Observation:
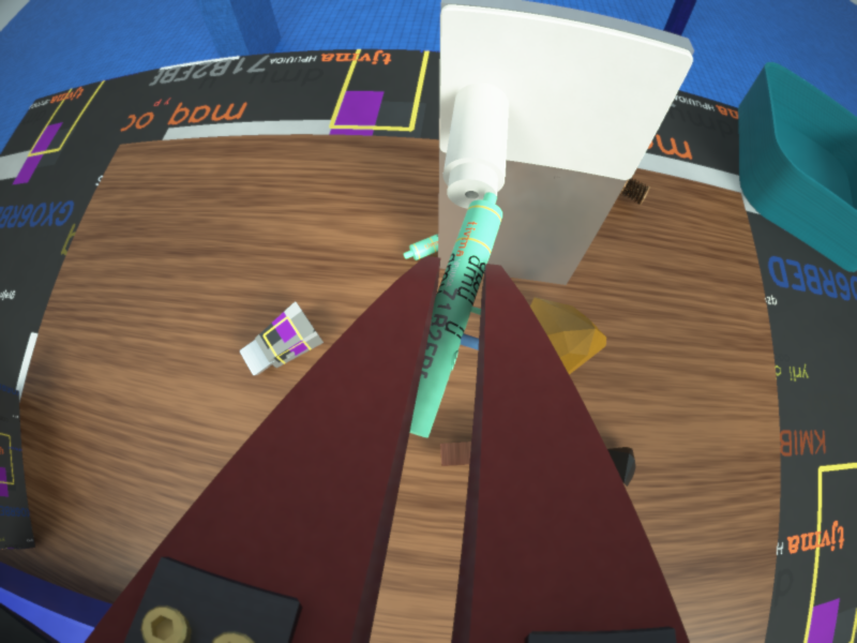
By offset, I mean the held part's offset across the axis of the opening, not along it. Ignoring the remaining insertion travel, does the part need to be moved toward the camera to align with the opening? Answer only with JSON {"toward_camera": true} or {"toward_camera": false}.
{"toward_camera": false}
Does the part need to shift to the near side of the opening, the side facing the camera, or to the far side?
far
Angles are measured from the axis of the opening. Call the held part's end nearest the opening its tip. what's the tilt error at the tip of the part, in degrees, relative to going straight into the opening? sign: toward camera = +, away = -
+2°
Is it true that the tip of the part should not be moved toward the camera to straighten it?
Yes
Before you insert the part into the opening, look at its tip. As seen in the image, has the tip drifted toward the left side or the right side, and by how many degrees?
The right side, 11 degrees
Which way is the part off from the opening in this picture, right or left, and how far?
Right, 5.5 mm
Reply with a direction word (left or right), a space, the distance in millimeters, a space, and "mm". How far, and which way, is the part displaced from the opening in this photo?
right 5.5 mm
